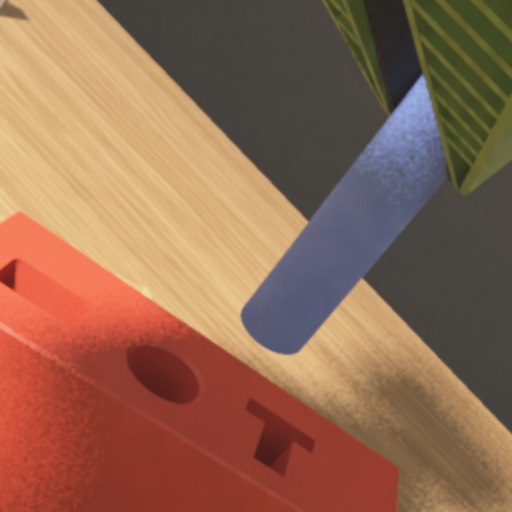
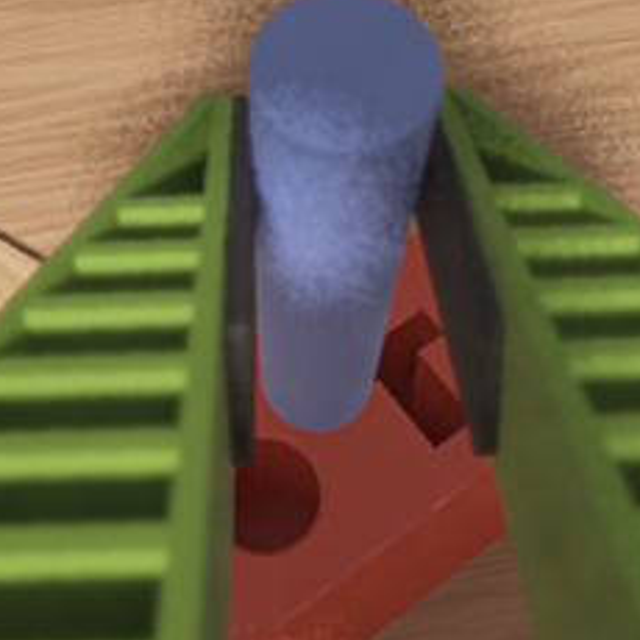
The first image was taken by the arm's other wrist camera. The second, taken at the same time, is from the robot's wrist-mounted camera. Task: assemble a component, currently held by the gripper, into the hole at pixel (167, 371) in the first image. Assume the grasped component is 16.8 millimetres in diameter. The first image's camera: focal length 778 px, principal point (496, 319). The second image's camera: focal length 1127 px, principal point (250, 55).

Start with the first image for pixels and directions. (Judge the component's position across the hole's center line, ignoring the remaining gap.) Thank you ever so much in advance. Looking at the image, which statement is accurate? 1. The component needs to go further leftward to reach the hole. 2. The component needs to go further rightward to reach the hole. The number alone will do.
1
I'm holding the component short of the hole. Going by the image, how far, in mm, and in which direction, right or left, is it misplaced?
12 mm, right
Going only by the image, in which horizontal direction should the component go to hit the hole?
Leftward
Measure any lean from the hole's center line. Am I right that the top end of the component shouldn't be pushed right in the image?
No
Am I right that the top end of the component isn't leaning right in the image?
Yes
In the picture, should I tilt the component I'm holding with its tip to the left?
Yes
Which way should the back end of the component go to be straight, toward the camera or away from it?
Away from the camera, by 8°.
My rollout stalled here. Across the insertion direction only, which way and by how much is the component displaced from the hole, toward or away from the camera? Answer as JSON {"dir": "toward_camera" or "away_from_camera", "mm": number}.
{"dir": "away_from_camera", "mm": 4}
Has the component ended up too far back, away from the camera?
Yes
